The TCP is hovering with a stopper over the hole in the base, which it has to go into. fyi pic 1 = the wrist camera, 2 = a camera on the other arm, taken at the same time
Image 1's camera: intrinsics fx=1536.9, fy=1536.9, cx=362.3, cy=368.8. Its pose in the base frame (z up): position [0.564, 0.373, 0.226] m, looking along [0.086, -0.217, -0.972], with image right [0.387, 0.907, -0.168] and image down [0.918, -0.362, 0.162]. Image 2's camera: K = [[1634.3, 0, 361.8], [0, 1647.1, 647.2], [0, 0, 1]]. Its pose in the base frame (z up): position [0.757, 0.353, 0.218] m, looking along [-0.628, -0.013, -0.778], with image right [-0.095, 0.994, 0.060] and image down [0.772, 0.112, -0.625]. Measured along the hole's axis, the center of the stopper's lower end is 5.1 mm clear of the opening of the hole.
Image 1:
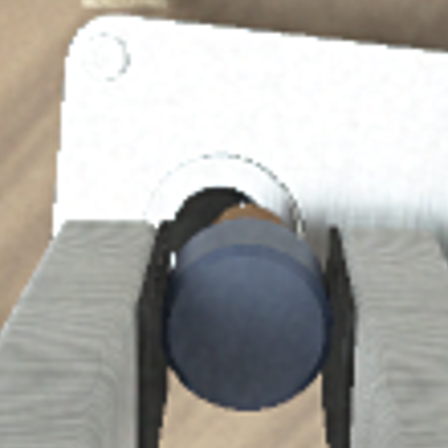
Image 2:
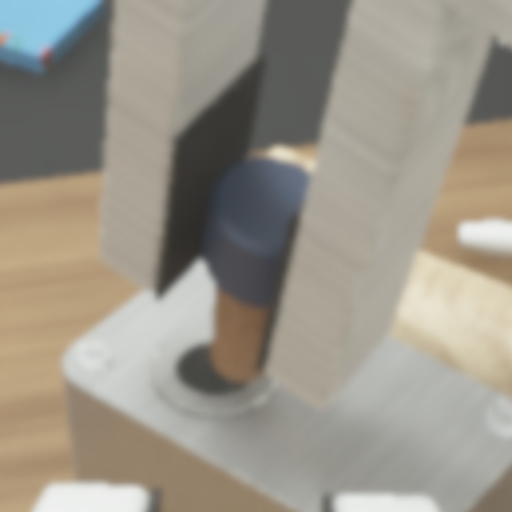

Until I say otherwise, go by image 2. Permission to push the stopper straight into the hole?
Not yet. Tilt the stopper's rear end 6.6 degrees to the left and 14.5 degrees further from the camera, pivoting on its tip. Shift the stopper 0.41 cm to the left and 0.28 cm further from the camera. Then push it straight in.
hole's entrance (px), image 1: x=220, y=238
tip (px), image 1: x=249, y=243
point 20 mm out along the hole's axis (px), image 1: x=174, y=252
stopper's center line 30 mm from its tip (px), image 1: x=247, y=311
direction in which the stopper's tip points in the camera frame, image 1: [-0.06, -0.31, 0.95]
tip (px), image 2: x=241, y=355
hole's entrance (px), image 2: x=215, y=367
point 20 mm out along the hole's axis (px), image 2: x=214, y=267
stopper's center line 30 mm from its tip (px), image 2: x=266, y=234
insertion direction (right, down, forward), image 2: [-0.06, 0.63, 0.78]
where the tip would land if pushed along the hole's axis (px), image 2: x=241, y=379
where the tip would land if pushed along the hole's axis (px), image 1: x=258, y=240
